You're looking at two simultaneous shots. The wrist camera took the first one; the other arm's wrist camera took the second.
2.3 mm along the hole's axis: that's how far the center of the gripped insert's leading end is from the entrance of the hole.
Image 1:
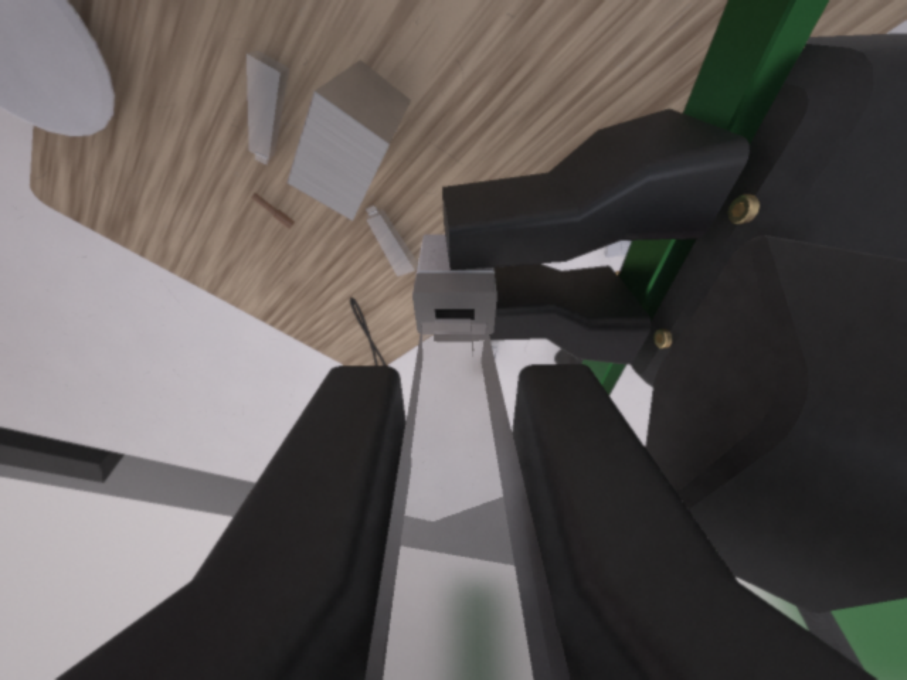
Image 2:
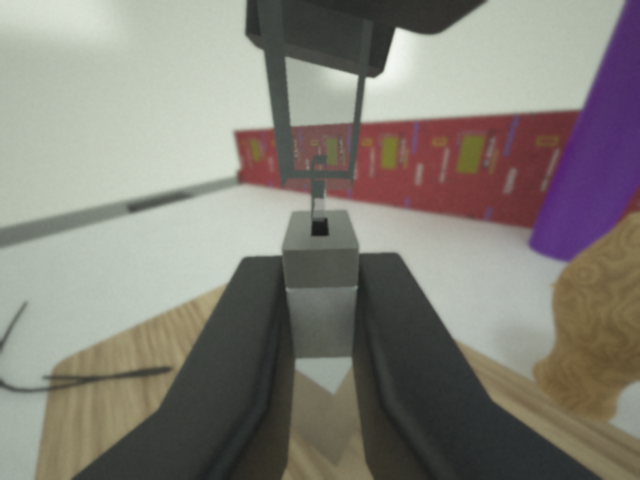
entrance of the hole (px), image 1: (454, 314)
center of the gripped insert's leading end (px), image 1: (452, 322)
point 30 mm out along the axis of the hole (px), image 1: (449, 453)
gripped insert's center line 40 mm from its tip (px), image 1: (459, 552)
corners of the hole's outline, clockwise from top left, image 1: (434, 308), (475, 308), (474, 319), (435, 319)
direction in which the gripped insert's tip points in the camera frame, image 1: [-0.02, -0.69, 0.72]
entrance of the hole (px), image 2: (319, 226)
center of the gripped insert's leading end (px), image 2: (319, 212)
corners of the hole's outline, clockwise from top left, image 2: (311, 217), (327, 217), (329, 236), (310, 236)
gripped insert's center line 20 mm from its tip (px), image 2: (319, 67)
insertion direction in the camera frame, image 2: [0.03, 0.89, 0.45]
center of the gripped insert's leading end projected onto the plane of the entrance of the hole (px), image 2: (319, 225)
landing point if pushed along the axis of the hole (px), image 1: (452, 314)
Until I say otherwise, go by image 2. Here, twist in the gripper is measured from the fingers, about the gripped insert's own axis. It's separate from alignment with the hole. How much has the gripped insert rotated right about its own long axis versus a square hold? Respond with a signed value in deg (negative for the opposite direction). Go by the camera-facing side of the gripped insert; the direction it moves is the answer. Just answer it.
-4
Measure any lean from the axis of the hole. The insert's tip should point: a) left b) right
b
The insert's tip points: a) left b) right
a
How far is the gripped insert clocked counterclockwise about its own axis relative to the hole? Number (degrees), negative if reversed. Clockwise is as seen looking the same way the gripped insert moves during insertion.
-4
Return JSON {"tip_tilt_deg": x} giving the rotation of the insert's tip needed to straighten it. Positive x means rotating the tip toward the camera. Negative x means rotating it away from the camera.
{"tip_tilt_deg": 3}
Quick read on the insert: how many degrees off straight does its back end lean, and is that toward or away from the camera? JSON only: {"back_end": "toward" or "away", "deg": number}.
{"back_end": "toward", "deg": 3}
